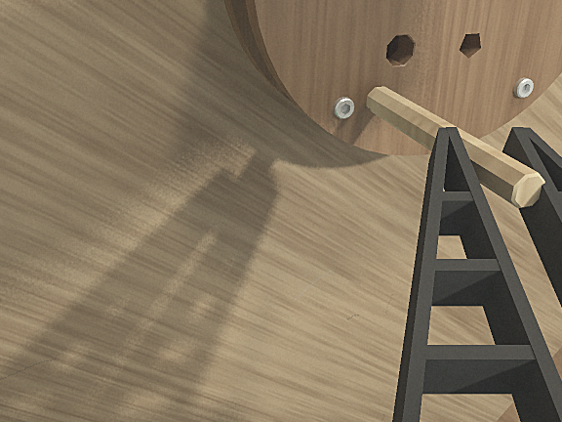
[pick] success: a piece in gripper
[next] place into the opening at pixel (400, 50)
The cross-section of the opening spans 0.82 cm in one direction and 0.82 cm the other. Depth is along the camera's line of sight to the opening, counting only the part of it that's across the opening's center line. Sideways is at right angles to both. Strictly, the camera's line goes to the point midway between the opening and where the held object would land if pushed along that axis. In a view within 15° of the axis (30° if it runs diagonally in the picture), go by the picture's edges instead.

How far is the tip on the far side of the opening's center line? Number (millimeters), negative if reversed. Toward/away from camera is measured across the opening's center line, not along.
0
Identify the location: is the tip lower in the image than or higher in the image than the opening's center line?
lower
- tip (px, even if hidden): [377, 98]
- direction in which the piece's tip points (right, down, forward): [-0.31, -0.37, 0.88]
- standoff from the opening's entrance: 2 mm
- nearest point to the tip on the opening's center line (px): [404, 52]
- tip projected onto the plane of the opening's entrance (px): [373, 96]
